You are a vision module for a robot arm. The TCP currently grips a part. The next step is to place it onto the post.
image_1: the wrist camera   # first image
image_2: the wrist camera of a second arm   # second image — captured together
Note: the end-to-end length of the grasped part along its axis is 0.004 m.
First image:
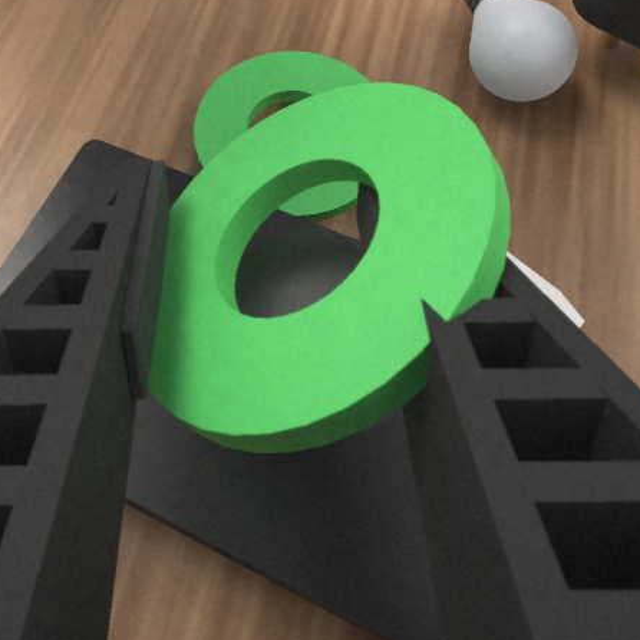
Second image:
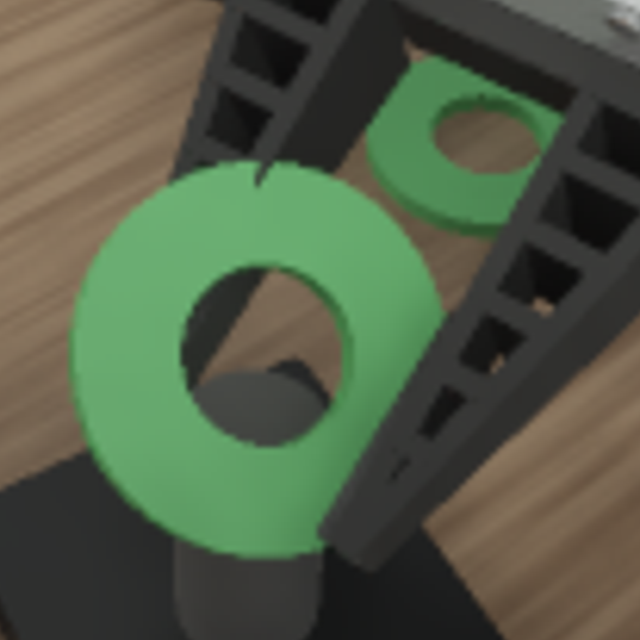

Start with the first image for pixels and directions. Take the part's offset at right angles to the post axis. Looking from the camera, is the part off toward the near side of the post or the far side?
Near side
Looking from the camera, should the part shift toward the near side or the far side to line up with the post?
Far side
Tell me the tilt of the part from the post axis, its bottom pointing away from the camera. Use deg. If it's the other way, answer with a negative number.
-11
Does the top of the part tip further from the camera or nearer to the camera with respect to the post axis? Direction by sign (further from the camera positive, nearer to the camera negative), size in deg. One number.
11
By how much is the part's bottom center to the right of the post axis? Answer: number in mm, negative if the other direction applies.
0.2
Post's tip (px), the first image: x=306, y=297
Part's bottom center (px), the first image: x=311, y=254
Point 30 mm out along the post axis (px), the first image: x=316, y=190
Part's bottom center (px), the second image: x=258, y=357
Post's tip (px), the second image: x=251, y=435
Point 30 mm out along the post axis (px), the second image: x=256, y=292
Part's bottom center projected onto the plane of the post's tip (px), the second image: x=255, y=430
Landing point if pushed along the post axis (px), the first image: x=307, y=304
